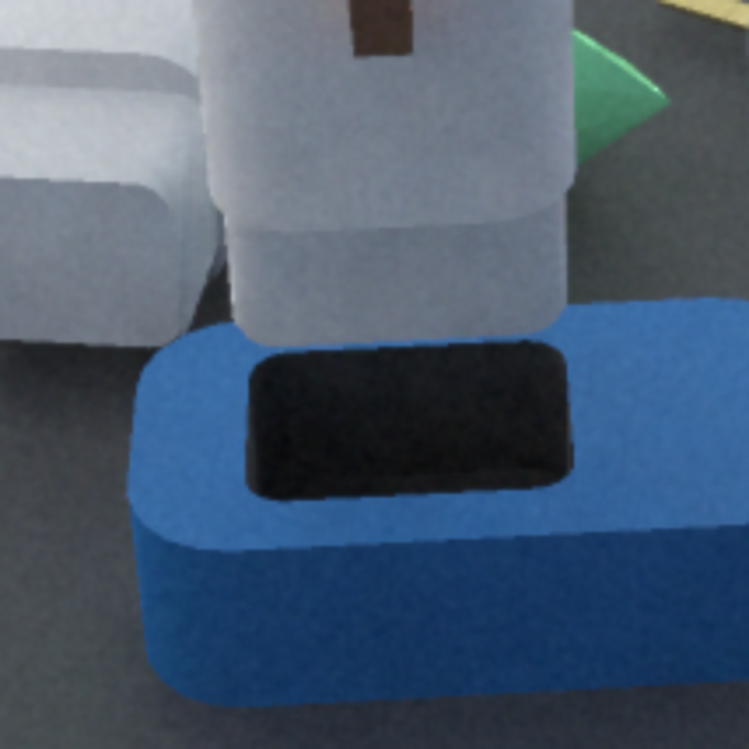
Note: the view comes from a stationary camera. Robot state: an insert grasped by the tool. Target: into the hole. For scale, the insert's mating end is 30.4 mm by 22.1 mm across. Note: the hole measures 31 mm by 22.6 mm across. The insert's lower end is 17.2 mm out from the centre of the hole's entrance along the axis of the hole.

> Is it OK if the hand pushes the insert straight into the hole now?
Yes. It's lined up and straight, so push it straight in.
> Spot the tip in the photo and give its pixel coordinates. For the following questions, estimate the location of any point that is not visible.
(400, 271)
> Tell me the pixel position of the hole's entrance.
(408, 418)
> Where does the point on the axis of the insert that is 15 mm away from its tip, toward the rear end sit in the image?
(392, 137)
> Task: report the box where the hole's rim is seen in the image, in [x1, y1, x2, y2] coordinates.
[242, 338, 576, 503]
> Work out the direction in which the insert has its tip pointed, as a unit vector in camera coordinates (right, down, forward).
[0.02, 0.87, 0.49]
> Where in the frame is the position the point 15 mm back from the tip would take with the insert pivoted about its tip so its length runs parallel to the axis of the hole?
(393, 137)
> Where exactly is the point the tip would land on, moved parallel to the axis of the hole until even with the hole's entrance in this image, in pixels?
(408, 418)
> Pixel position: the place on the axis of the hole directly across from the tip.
(400, 271)
